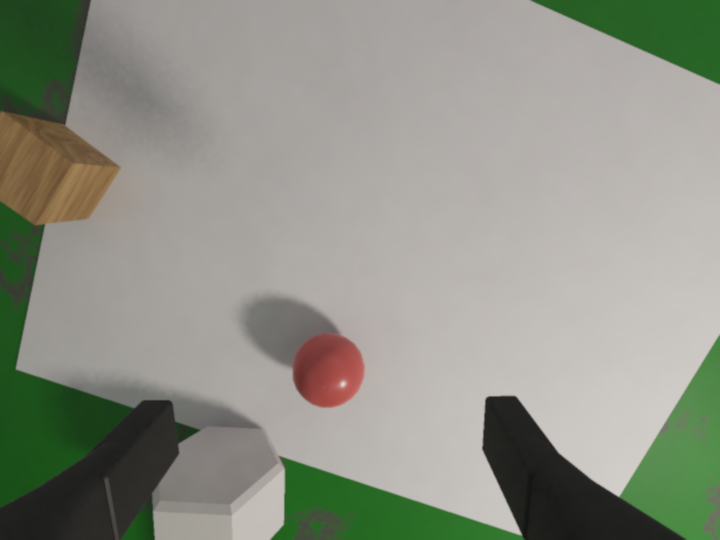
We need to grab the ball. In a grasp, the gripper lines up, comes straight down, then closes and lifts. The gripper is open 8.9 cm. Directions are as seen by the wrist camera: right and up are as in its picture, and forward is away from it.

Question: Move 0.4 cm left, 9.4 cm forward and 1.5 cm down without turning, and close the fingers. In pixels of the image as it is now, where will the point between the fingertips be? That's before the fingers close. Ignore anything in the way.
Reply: [336, 382]

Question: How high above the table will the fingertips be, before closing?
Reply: 2.3 cm

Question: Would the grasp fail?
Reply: No.

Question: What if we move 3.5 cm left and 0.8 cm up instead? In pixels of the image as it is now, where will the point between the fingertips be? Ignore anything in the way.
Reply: [208, 397]

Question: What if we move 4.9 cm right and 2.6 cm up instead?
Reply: [496, 336]
